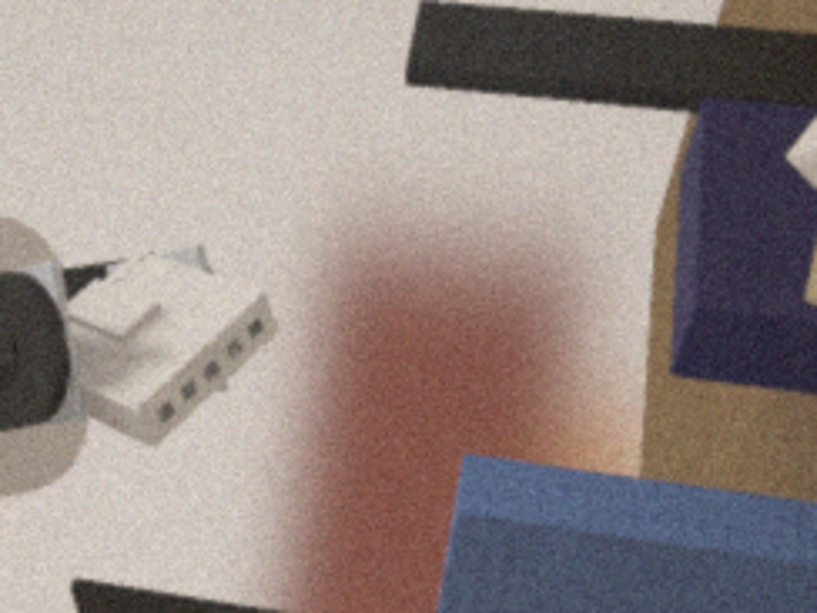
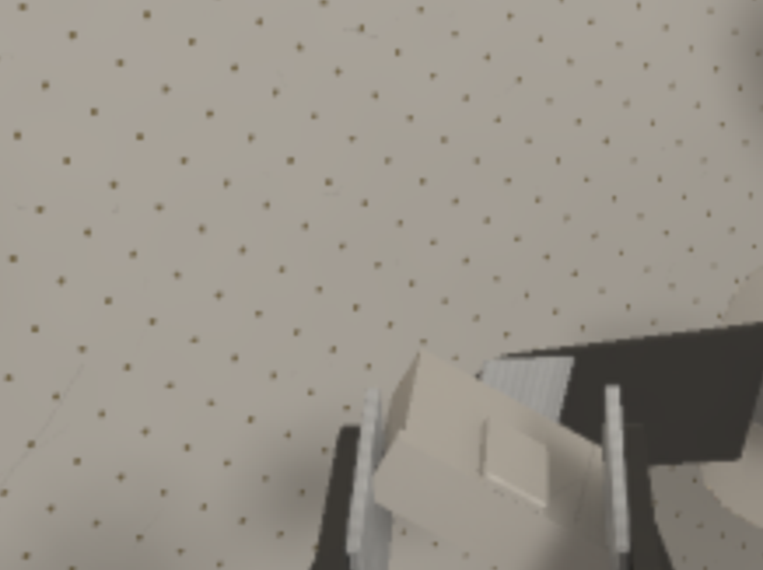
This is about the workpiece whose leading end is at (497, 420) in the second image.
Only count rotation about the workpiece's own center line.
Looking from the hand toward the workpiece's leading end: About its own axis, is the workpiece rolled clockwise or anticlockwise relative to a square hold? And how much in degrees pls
32° clockwise
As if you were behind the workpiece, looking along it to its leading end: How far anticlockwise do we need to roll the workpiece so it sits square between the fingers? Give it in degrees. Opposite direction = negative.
+32
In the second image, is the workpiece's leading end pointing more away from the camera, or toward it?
away
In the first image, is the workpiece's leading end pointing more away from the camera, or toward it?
toward
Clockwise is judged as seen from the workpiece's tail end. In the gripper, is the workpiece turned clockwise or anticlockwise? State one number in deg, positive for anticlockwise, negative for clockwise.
-32
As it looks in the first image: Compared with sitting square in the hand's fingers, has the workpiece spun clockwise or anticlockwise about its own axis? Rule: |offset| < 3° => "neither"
anticlockwise
